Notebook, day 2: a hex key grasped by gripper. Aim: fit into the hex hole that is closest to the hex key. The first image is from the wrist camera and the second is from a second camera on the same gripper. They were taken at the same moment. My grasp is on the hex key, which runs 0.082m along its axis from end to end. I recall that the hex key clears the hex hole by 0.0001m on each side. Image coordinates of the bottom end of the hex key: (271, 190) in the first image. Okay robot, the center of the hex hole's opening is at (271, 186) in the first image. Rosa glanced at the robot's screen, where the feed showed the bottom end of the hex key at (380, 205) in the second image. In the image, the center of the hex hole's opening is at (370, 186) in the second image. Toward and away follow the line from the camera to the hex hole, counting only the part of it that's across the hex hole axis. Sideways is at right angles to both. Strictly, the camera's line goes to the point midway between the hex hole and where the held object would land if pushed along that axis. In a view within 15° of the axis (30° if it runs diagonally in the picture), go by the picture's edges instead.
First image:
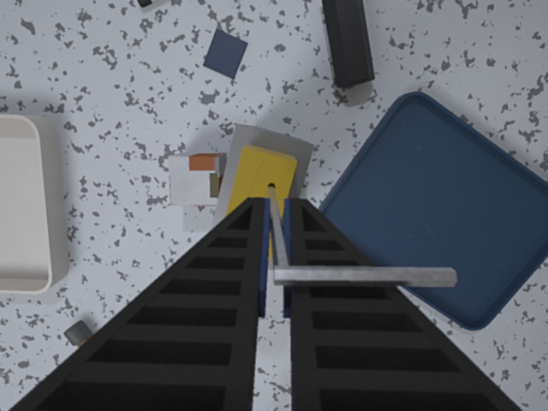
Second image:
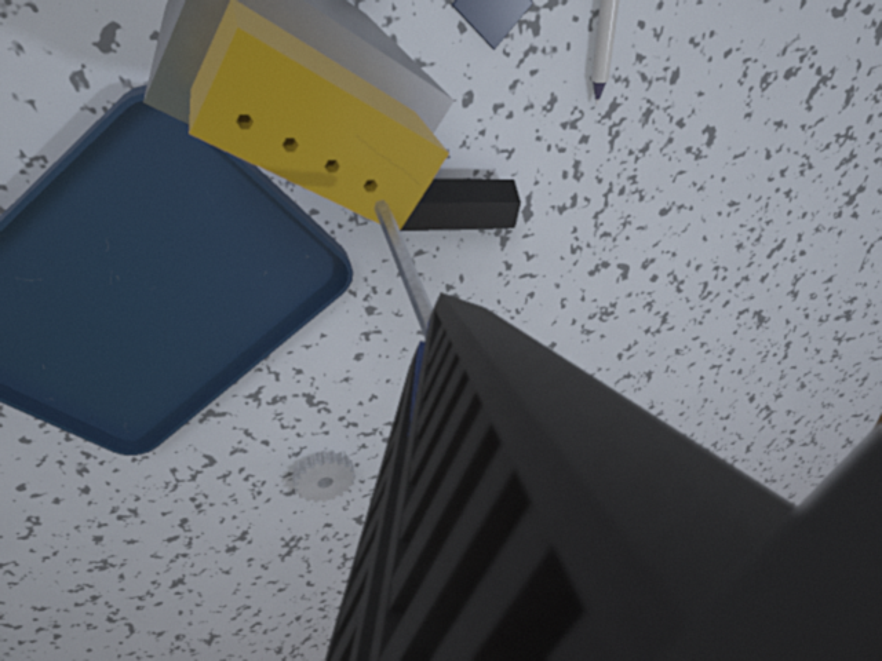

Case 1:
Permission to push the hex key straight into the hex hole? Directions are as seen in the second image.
No. Tilt the hex key's rear end 2° to the right, pivoting on its tip. Twist it 14° clockwise, as seen from its rear end. Then slide it straight in.
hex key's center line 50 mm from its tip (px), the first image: (276, 226)
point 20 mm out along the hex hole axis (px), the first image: (270, 195)
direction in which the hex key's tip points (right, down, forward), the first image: [-0.03, -0.21, 0.98]
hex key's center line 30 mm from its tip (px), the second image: (414, 287)
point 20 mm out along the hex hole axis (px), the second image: (391, 227)
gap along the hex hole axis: 10 mm
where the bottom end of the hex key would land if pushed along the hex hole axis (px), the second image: (370, 185)
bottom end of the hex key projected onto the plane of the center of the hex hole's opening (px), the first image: (271, 186)
